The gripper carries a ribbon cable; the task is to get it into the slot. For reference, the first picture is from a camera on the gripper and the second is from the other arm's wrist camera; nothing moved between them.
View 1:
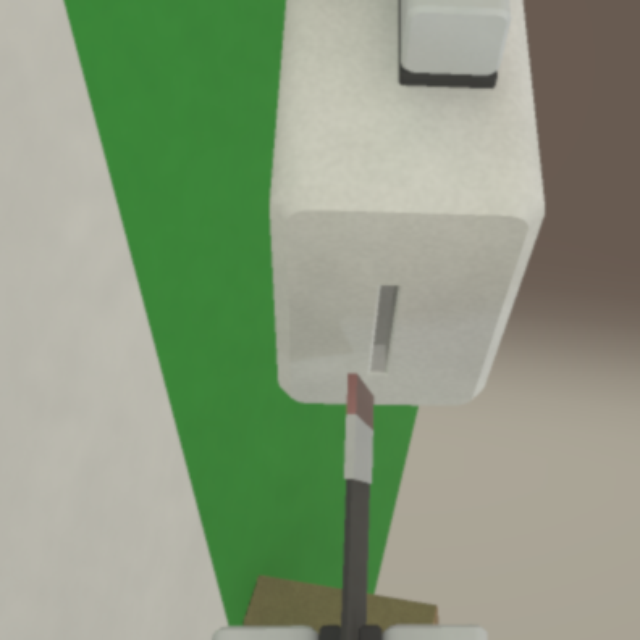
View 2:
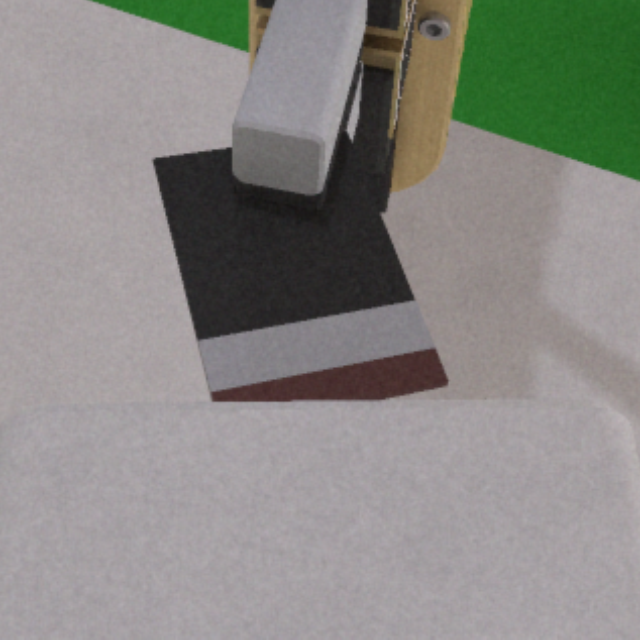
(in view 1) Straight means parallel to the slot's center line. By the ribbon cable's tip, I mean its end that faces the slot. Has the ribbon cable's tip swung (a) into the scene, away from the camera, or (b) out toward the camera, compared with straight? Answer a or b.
b
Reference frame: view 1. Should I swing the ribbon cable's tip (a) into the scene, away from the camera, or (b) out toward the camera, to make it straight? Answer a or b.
a
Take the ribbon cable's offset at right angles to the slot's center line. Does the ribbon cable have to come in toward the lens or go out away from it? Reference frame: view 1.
out
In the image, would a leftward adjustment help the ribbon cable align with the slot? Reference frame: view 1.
No
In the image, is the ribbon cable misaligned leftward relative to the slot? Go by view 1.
Yes
